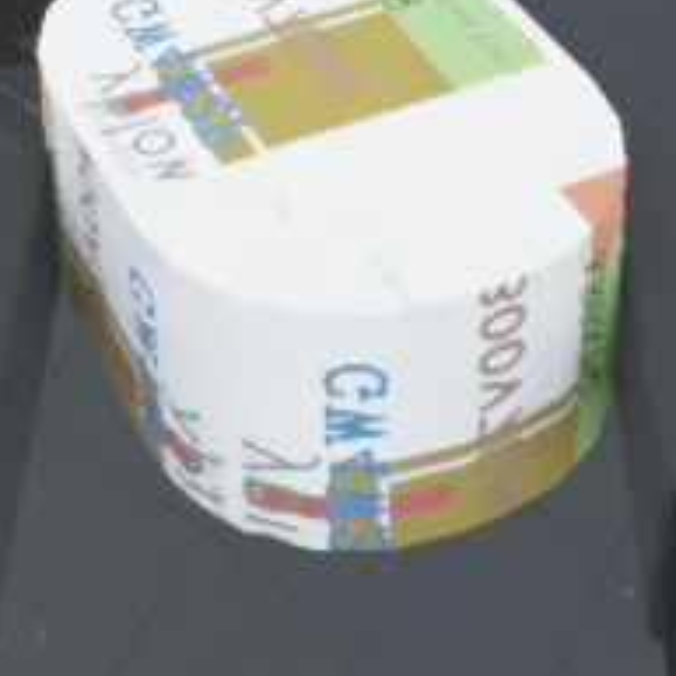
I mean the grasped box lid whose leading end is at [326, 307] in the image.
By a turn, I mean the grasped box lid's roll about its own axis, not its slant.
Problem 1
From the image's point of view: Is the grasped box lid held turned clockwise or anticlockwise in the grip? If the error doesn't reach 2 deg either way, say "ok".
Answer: Anticlockwise
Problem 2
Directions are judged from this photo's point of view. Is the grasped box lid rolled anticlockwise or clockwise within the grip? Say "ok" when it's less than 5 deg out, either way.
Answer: Anticlockwise
